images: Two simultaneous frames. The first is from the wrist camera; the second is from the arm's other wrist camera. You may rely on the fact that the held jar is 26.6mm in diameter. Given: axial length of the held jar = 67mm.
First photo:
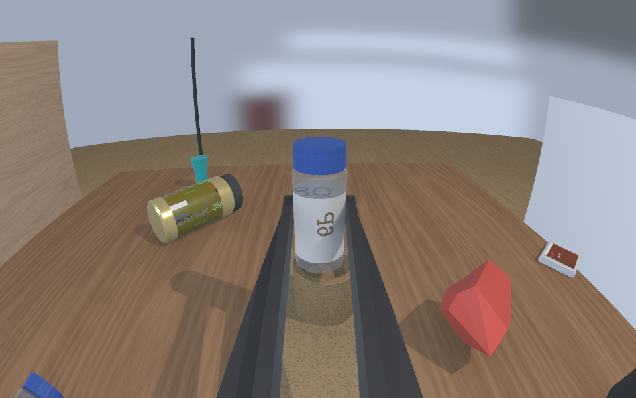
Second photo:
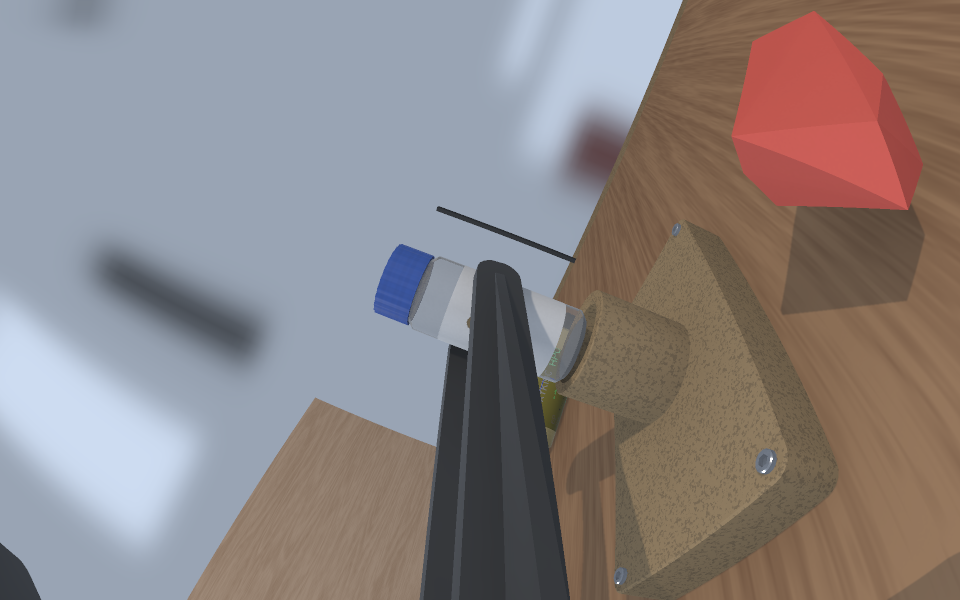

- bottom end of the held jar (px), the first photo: [319, 261]
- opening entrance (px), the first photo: [326, 262]
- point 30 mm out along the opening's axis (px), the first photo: [326, 214]
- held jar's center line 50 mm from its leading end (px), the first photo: [319, 177]
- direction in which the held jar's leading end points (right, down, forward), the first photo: [0.00, 0.91, 0.41]
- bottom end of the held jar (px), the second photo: [572, 348]
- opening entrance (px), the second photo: [577, 341]
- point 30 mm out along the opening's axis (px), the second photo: [494, 310]
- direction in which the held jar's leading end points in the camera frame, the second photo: [0.93, 0.36, 0.01]
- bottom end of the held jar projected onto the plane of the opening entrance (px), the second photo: [572, 348]
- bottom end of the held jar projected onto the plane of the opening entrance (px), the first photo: [319, 261]

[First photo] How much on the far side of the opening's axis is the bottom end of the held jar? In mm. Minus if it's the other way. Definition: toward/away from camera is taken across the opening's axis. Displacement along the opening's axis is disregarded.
0

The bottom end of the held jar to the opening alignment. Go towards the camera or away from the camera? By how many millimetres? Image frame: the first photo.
0 mm

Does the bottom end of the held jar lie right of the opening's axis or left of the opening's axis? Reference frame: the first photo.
left

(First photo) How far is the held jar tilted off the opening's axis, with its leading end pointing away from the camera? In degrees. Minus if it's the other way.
0
